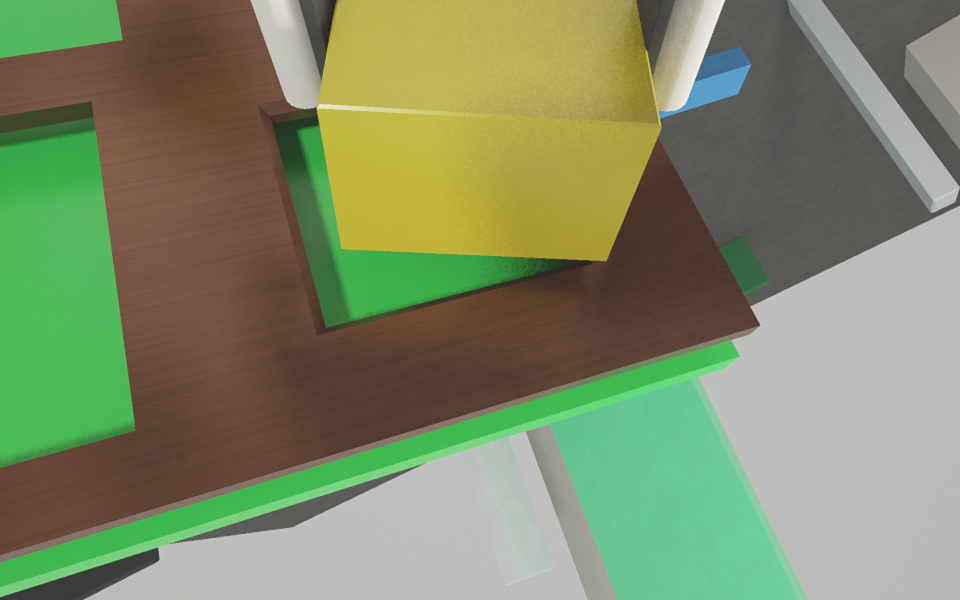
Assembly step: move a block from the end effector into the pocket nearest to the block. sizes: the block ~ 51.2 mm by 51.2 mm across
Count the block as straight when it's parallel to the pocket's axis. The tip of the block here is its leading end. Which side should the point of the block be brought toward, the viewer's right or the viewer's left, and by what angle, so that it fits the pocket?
The viewer's left, 2°
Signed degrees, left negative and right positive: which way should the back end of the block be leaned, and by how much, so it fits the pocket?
+2°
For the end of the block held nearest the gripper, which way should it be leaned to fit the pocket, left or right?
right
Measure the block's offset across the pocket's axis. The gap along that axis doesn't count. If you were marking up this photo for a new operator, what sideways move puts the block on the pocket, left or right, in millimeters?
Left, 11 mm
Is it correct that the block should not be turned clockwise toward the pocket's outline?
Yes
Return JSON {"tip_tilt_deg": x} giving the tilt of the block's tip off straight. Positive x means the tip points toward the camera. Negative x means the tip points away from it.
{"tip_tilt_deg": 5}
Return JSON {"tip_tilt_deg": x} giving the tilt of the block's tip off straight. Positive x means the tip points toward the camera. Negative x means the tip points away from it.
{"tip_tilt_deg": 5}
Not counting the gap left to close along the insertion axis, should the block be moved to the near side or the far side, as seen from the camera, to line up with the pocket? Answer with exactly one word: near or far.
near
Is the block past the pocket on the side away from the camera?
Yes
